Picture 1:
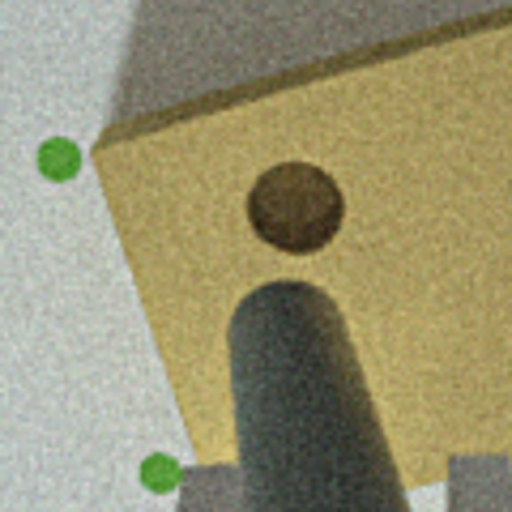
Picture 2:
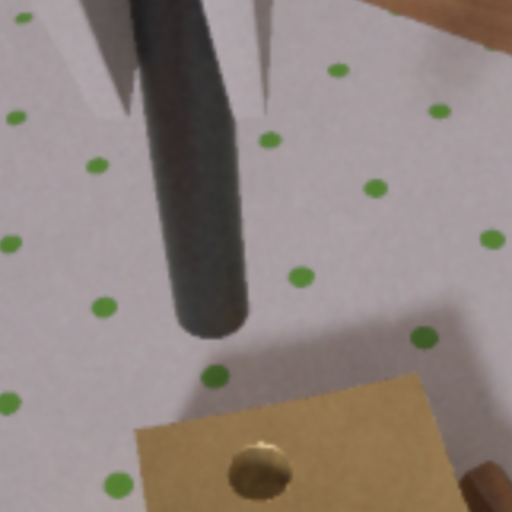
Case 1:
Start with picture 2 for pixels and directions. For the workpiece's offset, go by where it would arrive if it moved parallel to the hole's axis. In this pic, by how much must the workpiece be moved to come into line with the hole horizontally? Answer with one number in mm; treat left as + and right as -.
-2 mm

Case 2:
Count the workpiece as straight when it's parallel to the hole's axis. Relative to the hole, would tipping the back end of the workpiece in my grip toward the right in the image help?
No

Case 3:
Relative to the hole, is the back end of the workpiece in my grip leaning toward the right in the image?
Yes

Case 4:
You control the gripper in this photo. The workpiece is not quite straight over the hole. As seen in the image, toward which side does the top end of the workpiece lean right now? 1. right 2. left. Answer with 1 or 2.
1
